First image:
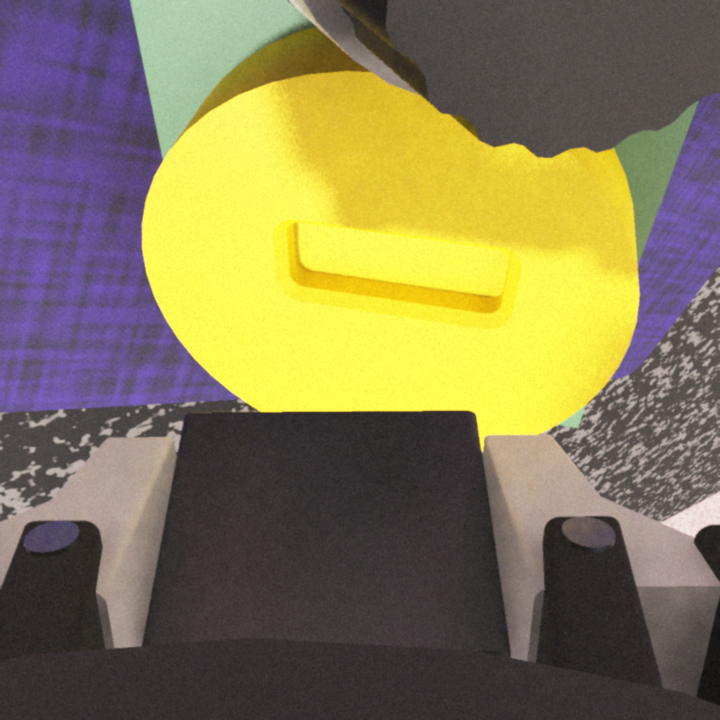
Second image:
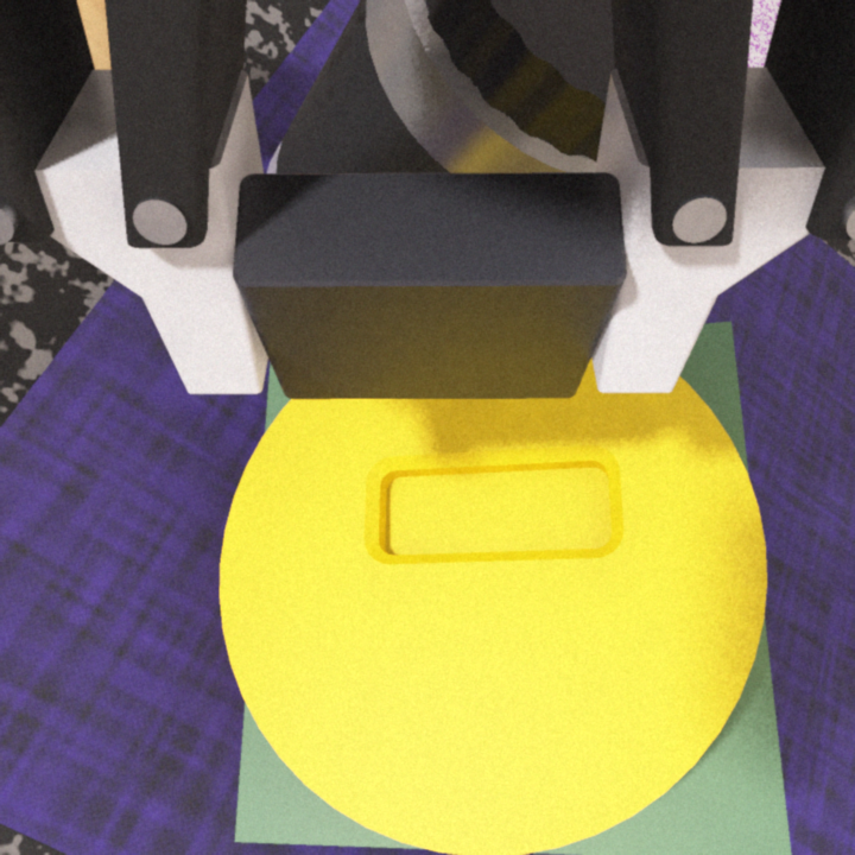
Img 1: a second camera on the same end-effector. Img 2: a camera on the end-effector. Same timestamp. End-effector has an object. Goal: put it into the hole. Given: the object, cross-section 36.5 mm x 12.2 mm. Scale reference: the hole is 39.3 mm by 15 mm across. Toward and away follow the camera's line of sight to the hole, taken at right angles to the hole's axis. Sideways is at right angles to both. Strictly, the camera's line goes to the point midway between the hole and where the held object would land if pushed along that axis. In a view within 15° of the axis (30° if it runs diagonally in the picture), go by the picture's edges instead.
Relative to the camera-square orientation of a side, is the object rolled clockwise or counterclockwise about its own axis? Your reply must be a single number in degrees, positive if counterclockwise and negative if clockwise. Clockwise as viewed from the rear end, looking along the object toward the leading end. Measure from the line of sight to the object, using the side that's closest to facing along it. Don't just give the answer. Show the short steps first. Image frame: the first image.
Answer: Across its leading end, its midline runs from [190, 439] to [472, 437]
Square to the camera, that would run from [190, 436] to [471, 440]
So it's rolled about 2° counterclockwise
=> 2
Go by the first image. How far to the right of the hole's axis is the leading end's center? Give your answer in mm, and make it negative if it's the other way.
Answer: -2.4
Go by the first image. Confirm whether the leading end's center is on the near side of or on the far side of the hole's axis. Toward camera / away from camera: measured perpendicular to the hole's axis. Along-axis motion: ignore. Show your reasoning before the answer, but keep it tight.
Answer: The first image: leading end at [331, 438], hole at [393, 276]
The second image: leading end at [429, 354], hole at [489, 505]
Let g be the gap along the axis, d the offset away from the first image's camera, and s the offset to the right in the first image
s ≈ -2.4 mm
In the first image it looks 22.2 mm out along the axis: 0.66 g + 0.75 d + 0.01 s = 22.2
In the second image it looks 20.0 mm out along the axis: 0.28 g - 0.74 d - 0.61 s = 20.0
Solving: g = 43.5 mm, d = -8.6 mm
=> Near side
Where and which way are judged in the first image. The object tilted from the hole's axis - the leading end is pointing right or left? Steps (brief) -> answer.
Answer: Leading end at [331, 438]
20 mm back along its center line: [329, 583]
If it were straight, that would be at [291, 579]
The difference has a component of 37.3 px right
At about 8.94 px/mm, that's 37.3 / 8.94 = 4.2 mm
Its rear end leans asin(4.2 / 20) = 12° that way, so its leading end points left
=> Left
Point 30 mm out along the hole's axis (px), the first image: [358, 405]
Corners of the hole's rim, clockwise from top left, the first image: [282, 227], [511, 258], [498, 323], [287, 291]
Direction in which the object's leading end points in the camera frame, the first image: [-0.01, -0.74, 0.67]
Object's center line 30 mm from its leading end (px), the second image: [429, 228]
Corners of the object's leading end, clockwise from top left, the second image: [287, 311], [572, 310], [577, 399], [282, 400]
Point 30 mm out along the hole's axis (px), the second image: [456, 451]
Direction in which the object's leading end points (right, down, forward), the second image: [0.00, 0.32, 0.95]
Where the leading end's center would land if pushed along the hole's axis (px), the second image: [483, 455]
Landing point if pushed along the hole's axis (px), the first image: [389, 235]
